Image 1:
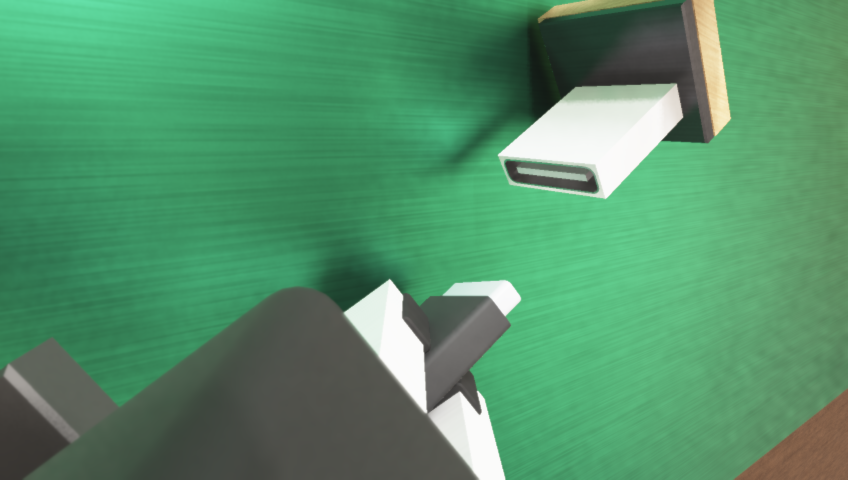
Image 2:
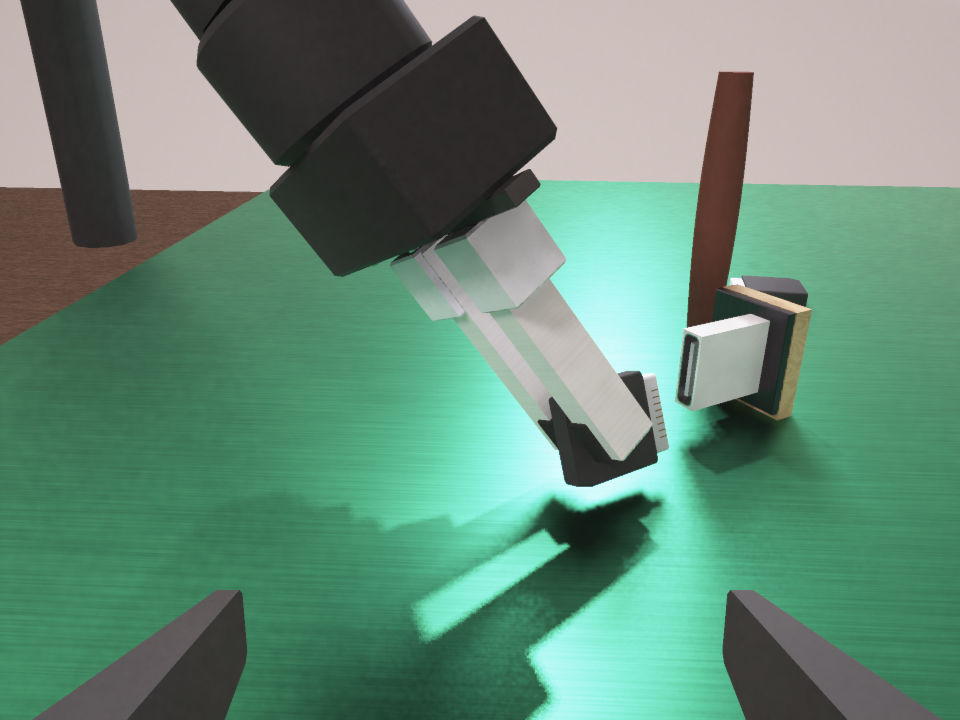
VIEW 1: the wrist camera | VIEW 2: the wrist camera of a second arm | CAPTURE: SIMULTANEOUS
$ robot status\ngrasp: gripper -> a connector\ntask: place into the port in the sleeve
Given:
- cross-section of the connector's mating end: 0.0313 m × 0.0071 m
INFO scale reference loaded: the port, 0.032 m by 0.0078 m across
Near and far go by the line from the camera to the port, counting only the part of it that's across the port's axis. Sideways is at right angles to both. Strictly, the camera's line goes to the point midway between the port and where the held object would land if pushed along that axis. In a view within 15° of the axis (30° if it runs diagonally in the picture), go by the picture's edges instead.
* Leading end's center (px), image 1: (485, 290)
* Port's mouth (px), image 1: (548, 175)
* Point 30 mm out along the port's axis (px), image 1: (480, 239)
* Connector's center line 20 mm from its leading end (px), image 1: (437, 338)
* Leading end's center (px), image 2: (657, 411)
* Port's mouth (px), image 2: (687, 370)
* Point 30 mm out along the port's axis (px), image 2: (634, 384)
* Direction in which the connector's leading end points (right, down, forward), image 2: [0.86, -0.22, 0.45]
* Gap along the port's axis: 32.9 mm
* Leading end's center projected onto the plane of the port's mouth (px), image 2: (716, 394)
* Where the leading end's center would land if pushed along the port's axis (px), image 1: (553, 221)
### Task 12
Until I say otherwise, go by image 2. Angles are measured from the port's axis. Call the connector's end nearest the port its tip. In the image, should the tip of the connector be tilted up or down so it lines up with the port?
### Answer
down
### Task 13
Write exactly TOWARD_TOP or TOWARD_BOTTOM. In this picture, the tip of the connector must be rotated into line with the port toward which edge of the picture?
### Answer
TOWARD_BOTTOM
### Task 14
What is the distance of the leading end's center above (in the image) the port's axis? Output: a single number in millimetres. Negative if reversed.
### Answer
-13.1
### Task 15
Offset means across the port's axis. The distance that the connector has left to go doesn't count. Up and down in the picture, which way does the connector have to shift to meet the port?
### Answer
Up
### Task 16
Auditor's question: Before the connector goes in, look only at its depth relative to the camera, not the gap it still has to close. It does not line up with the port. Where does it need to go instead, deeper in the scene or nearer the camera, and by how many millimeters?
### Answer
Deeper in the scene, 12.5 mm
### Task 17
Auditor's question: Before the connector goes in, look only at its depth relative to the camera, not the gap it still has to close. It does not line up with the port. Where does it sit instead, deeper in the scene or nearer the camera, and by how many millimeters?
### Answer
Nearer the camera, 12.5 mm
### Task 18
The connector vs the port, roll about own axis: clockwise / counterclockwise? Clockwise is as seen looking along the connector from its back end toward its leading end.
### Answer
Counterclockwise
